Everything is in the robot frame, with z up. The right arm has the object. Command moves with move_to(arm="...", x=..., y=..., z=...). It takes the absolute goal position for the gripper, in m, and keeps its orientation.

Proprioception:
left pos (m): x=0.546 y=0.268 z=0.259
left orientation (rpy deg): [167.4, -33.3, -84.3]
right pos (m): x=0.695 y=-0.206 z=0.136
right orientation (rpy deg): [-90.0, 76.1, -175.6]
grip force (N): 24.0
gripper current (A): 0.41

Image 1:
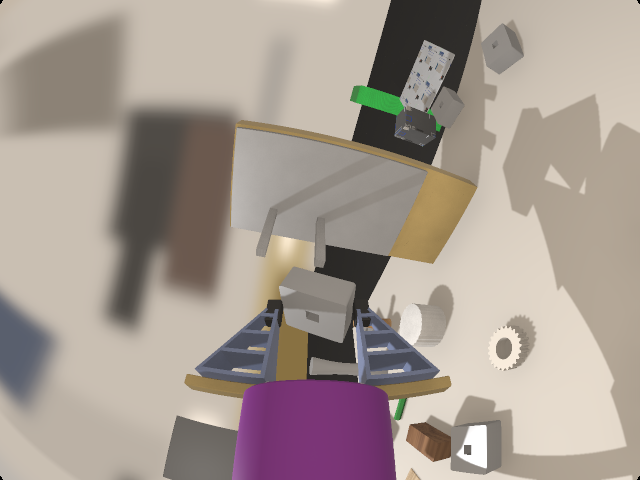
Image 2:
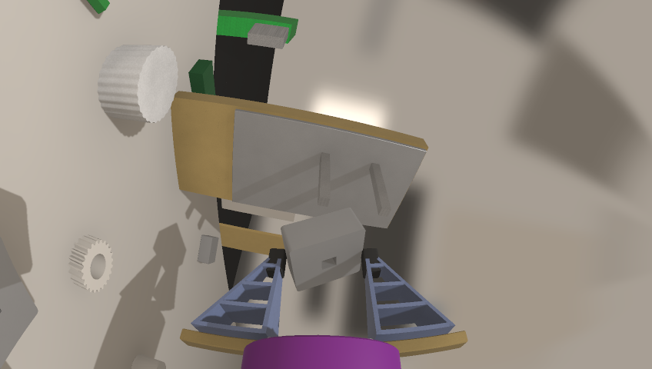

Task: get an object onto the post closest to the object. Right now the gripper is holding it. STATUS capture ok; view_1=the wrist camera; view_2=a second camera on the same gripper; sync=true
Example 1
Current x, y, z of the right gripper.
x=0.695 y=-0.206 z=0.136

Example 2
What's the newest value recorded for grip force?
24.0 N
